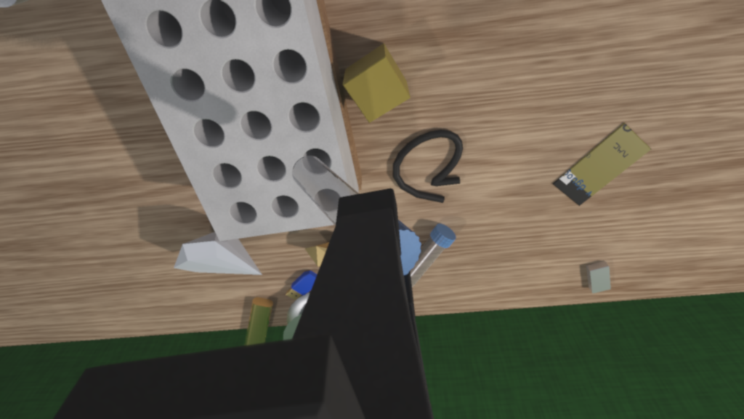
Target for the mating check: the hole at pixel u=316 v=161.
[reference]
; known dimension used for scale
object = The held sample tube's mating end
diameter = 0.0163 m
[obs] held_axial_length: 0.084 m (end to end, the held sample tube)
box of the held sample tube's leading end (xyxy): [293, 156, 320, 184]
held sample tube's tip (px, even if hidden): (307, 170)
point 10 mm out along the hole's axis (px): (314, 169)
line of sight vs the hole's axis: 29°
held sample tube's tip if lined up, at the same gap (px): (306, 203)
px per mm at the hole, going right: 1.6
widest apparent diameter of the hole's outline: 29 px
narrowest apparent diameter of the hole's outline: 25 px
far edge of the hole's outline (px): (313, 173)
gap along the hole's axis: 47 mm

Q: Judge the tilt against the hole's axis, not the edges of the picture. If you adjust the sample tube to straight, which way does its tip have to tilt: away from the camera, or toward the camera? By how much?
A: Toward the camera, 15 degrees

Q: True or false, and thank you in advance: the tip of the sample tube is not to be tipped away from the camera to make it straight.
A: True

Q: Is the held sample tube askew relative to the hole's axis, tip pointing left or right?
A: left
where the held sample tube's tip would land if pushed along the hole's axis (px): (317, 132)

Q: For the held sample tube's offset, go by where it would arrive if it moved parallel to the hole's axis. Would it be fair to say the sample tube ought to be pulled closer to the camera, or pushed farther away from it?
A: pushed

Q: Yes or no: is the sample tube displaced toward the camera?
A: Yes
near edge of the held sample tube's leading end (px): (309, 156)
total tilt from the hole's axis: 29°
